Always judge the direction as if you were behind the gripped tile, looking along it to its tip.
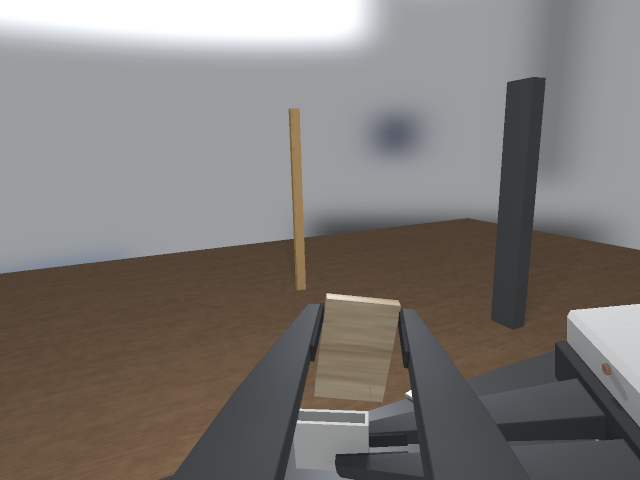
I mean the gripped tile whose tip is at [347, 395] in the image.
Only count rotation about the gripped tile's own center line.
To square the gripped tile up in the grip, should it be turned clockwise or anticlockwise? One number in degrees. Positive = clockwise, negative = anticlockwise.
+6.2
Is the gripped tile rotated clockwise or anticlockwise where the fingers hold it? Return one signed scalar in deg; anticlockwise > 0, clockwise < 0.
+6.2
